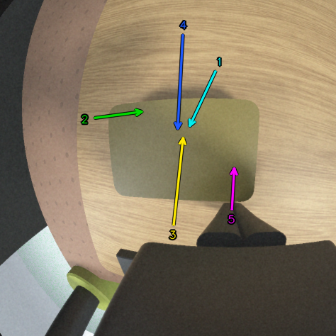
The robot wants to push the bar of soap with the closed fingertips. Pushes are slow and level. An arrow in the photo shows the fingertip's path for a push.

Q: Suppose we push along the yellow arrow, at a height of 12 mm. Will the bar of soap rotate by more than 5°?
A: No.
